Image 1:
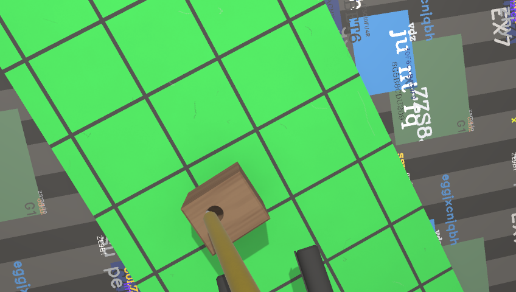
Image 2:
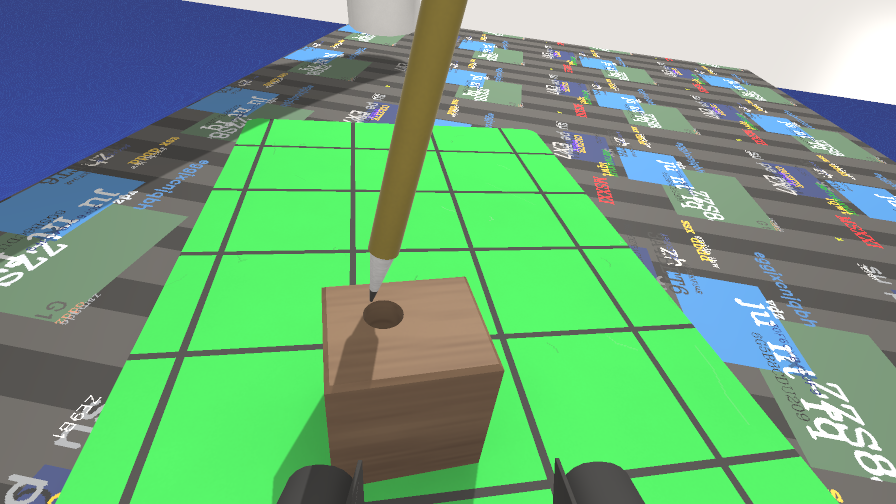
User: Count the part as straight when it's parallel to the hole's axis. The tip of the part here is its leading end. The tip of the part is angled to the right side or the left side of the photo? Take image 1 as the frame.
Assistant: It is angled to the left side.
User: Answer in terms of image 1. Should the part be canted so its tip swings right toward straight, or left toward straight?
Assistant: Right
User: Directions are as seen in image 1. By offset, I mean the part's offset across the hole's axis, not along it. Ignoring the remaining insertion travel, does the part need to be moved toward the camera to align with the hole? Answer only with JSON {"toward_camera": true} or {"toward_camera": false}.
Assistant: {"toward_camera": false}
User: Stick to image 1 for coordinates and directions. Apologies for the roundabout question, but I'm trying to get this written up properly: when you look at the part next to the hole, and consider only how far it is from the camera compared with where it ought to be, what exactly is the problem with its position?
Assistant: It's too close to the camera
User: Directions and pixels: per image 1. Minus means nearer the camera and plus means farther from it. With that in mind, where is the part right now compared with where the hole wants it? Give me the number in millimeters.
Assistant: -1.5 mm
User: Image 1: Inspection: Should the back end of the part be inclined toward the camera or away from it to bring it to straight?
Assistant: The back end should be inclined 4.3° away from the camera.
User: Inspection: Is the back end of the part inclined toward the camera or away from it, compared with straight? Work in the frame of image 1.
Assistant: The back end is inclined 4.3° toward the camera.
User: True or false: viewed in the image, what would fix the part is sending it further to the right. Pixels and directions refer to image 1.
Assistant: True
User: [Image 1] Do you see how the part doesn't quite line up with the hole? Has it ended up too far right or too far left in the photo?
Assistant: It's ended up too far left.
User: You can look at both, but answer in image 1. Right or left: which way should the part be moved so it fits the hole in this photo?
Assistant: right
